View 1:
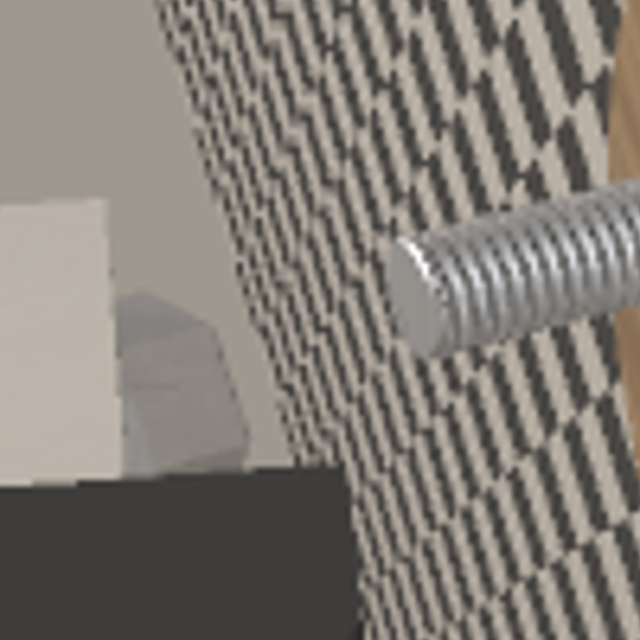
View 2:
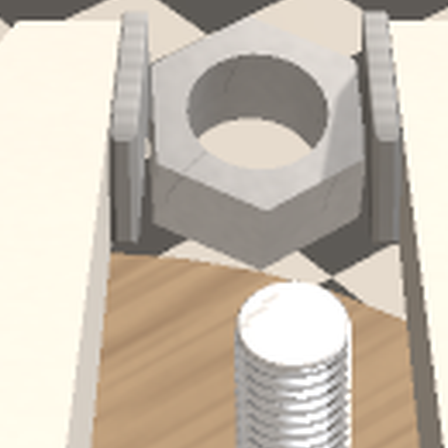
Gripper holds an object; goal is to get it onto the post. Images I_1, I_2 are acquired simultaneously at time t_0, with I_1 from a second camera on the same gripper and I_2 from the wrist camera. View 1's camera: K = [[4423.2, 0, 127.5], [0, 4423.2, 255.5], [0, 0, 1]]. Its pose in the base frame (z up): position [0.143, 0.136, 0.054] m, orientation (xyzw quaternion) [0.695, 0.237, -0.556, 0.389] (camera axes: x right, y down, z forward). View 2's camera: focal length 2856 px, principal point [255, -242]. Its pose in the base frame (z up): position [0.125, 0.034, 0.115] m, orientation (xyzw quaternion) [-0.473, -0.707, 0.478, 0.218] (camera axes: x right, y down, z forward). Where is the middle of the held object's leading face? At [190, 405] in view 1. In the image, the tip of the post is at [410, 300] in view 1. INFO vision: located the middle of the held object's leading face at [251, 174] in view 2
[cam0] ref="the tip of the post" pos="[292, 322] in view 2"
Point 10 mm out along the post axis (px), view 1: [209, 352]
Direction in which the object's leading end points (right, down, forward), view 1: [0.86, -0.23, 0.46]
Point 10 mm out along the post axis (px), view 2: [293, 183]
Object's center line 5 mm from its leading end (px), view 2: [257, 112]
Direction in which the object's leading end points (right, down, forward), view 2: [-0.05, 0.69, 0.72]
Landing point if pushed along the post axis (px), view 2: [253, 334]
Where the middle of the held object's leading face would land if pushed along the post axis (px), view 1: [420, 345]
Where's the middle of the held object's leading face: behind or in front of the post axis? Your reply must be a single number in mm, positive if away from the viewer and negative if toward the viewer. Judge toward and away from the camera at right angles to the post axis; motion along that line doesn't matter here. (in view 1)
0.3
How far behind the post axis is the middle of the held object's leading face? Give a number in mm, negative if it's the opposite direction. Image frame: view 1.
0.3
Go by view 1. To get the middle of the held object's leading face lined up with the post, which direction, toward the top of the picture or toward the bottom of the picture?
Up
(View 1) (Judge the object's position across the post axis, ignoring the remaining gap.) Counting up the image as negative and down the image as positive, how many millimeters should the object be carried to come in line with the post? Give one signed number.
-2.1 mm
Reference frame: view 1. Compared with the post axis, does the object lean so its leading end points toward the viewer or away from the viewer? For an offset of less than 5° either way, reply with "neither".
Away
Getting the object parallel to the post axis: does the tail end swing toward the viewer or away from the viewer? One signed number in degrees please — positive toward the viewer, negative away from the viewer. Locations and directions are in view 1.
-9
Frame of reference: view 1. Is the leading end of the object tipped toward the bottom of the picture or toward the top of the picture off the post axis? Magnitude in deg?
Up, 1°
